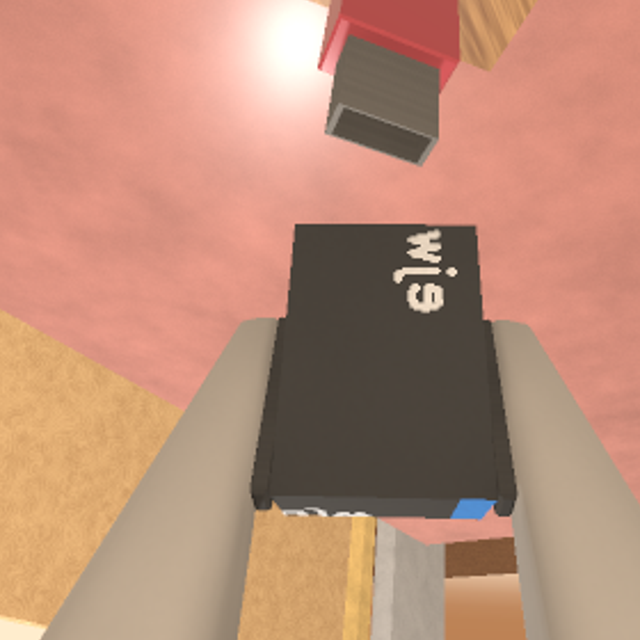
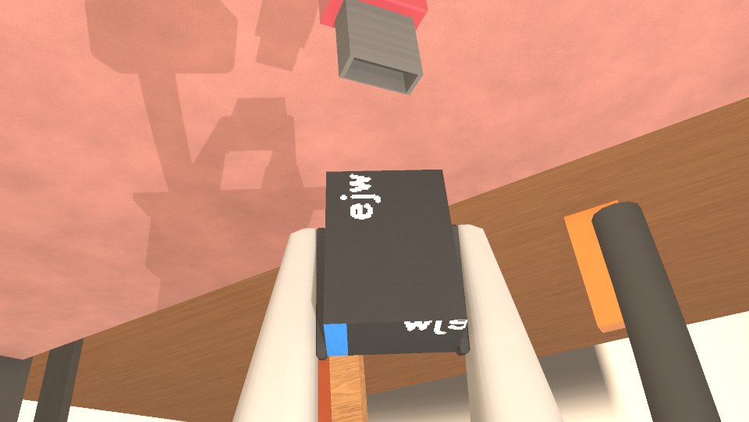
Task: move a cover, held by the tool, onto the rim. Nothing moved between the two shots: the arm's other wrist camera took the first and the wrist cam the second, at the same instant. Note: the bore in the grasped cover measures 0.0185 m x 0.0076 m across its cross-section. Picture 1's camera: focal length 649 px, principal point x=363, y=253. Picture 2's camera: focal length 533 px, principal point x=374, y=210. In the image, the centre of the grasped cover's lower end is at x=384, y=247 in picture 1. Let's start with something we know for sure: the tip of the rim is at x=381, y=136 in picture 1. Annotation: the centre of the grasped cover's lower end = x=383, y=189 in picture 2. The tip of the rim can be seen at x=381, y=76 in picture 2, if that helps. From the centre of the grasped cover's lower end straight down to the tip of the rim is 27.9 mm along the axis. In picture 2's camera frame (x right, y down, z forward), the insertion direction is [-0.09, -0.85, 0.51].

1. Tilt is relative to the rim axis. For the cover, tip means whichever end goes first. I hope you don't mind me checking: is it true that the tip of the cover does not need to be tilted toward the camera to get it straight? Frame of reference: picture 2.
No
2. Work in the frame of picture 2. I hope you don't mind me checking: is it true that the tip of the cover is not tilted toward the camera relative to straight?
Yes
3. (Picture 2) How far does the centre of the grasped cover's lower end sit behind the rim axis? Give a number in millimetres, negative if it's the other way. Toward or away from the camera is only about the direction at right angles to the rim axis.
4.4
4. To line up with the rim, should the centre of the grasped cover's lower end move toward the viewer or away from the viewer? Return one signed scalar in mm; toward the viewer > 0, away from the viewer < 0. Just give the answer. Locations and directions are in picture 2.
4.4
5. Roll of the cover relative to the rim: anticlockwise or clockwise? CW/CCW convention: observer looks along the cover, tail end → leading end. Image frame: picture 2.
Anticlockwise
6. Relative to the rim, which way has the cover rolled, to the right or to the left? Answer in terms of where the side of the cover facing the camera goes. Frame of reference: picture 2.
Left
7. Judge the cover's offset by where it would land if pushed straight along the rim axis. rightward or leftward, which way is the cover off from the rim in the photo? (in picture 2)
leftward
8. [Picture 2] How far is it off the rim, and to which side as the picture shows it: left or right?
2.5 mm to the left
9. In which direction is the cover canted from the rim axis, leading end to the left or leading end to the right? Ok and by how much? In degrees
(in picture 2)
2° right
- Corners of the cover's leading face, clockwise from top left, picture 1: x=294, y=222, x=476, y=223, x=465, y=270, x=304, y=269
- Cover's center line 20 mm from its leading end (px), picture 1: x=383, y=389
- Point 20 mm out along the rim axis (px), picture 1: x=374, y=225
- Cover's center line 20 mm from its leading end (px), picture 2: x=389, y=271
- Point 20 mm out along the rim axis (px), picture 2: x=390, y=145
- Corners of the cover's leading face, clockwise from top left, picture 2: x=326, y=170, x=442, y=168, x=435, y=207, x=329, y=209
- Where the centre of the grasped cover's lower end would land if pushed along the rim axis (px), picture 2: x=372, y=90
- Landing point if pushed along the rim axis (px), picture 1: x=393, y=115
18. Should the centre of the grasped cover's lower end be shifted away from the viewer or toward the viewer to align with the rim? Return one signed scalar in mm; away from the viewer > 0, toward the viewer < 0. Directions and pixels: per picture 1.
4.7
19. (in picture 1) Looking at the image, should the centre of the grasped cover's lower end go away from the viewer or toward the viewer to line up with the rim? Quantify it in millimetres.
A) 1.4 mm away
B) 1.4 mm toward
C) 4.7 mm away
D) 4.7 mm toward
C
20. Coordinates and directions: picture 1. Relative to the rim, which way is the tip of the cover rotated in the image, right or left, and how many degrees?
Left, 3 degrees
